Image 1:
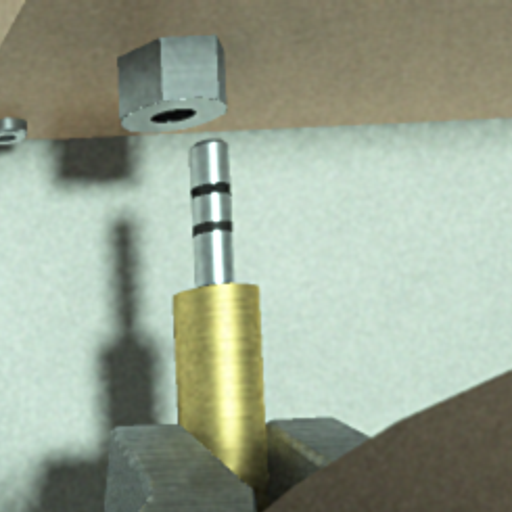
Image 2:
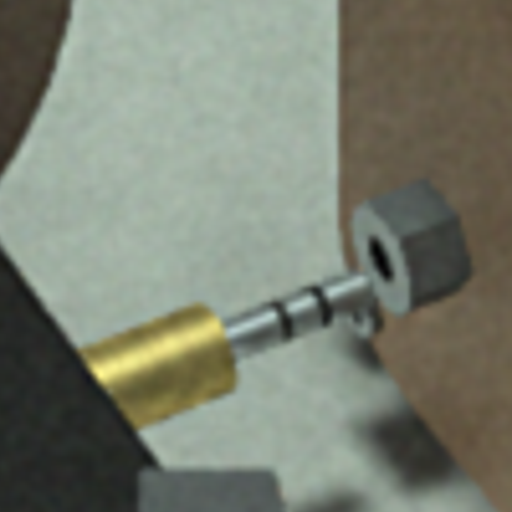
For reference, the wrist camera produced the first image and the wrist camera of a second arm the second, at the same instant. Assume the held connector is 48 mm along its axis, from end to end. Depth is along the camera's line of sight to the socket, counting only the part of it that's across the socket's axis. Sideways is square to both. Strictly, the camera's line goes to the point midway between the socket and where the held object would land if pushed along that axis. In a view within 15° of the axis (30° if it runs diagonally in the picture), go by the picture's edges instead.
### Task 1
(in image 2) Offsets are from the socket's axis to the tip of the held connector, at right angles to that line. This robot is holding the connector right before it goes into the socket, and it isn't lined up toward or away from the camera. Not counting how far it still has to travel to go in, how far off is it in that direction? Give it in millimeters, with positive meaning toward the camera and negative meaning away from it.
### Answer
+2.6 mm
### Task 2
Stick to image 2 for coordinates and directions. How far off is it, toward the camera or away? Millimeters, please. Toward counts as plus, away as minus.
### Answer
+2.6 mm
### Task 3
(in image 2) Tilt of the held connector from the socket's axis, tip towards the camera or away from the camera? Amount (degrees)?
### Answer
0°
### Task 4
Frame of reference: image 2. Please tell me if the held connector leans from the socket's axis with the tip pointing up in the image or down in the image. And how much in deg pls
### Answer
0°
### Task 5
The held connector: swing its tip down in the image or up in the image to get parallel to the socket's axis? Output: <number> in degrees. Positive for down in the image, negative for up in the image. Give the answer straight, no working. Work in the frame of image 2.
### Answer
0
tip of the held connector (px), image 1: [208, 142]
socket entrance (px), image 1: [173, 115]
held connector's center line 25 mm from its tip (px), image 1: [220, 409]
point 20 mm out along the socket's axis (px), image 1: [181, 327]
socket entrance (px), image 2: [381, 259]
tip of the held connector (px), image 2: [367, 286]
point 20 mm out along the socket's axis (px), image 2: [163, 346]
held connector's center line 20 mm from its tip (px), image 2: [147, 374]
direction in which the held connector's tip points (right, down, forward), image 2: [0.89, -0.30, 0.36]
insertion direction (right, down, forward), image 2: [0.89, -0.30, 0.35]
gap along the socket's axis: 3.0 mm
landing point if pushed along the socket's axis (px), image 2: [399, 273]
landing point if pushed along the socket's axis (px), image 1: [207, 110]
